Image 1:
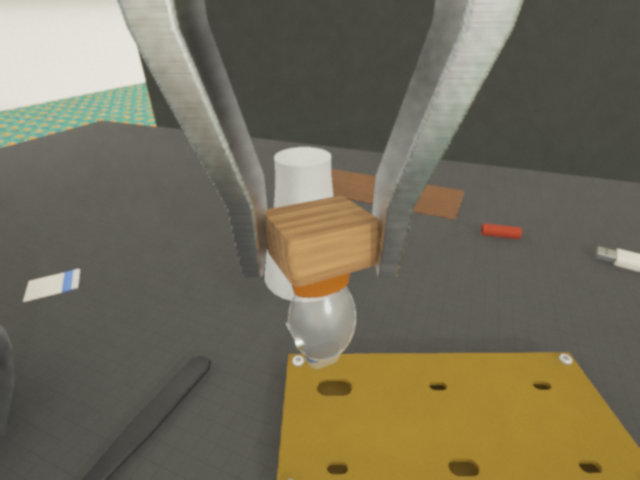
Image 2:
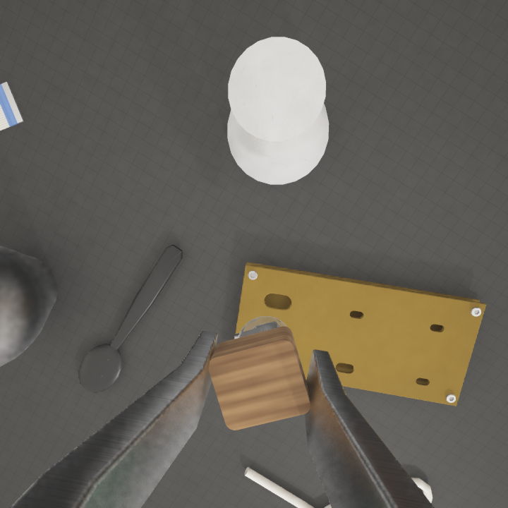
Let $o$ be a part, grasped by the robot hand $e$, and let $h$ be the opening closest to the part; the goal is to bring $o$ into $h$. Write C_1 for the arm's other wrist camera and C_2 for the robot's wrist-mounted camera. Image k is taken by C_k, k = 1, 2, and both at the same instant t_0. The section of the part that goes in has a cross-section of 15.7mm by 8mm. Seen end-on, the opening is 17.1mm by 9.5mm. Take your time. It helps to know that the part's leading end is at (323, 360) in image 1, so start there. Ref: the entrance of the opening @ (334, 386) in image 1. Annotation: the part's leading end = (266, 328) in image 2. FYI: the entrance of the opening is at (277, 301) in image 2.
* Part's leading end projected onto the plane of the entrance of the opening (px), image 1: (323, 400)
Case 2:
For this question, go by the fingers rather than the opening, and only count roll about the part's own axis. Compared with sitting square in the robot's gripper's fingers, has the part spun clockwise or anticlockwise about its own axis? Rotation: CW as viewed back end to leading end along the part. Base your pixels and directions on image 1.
Anticlockwise
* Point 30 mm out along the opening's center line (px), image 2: (277, 319)
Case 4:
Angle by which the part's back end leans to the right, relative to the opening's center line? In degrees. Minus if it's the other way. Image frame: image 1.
-1
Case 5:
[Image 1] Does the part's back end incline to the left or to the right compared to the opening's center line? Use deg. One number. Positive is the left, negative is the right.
1
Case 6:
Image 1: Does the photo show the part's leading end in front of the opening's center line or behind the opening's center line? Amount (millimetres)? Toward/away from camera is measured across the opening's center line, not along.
7.5 mm in front
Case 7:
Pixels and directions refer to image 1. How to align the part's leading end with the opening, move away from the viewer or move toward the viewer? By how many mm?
7.5 mm away
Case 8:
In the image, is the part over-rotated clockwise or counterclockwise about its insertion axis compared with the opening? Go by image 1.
counterclockwise
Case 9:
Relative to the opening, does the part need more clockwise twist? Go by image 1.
Yes.
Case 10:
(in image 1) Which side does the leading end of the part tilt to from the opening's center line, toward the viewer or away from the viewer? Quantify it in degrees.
5 degrees toward
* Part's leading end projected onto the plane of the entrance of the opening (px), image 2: (267, 311)
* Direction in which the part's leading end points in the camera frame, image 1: [0.03, 0.89, 0.46]
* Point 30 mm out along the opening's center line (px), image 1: (335, 343)
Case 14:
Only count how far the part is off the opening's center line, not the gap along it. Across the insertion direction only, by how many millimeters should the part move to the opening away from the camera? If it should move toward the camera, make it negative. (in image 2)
-6.8 mm
